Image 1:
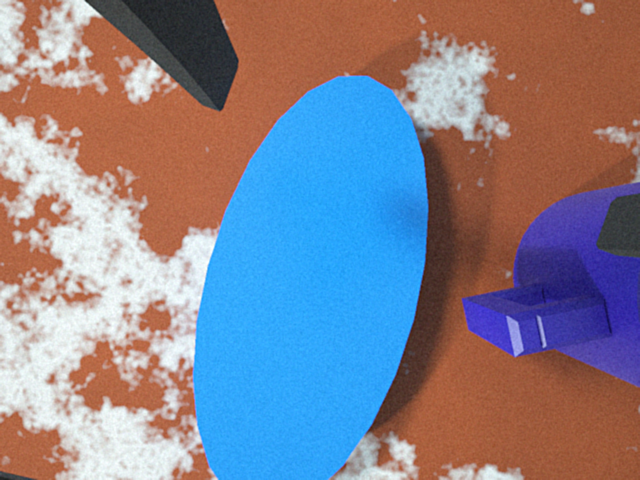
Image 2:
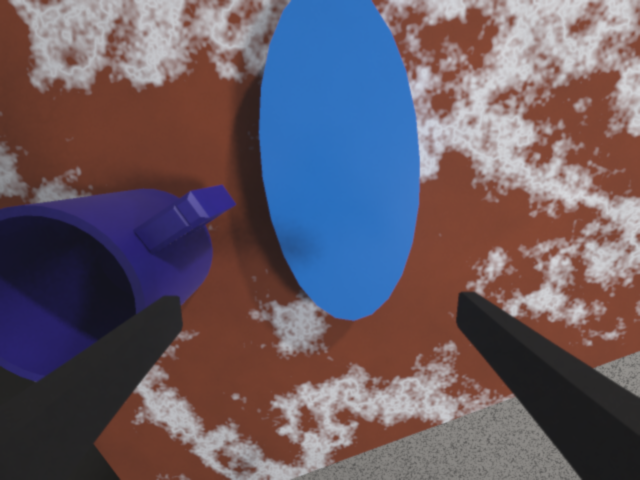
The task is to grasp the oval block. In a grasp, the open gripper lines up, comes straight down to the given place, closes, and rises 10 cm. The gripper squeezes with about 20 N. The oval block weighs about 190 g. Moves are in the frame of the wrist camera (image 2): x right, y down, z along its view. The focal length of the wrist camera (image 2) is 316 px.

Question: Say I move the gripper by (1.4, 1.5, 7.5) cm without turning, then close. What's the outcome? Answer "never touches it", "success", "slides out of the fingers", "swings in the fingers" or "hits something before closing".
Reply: slides out of the fingers
